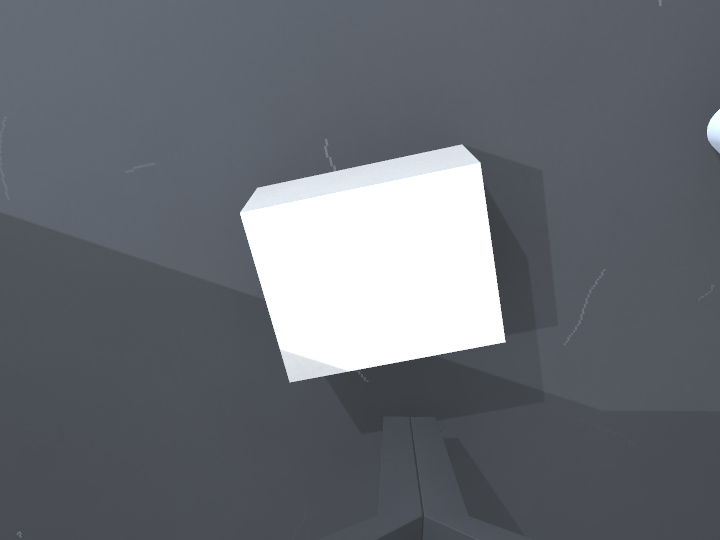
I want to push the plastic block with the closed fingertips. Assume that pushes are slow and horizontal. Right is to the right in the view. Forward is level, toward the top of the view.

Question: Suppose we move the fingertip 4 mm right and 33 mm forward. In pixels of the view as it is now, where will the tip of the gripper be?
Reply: (432, 309)

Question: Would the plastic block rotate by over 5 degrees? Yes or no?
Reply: Yes

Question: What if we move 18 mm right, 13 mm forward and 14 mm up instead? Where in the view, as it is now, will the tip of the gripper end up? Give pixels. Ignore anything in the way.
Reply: (514, 444)

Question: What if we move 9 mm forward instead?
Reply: (409, 417)

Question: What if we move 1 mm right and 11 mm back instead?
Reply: (409, 496)
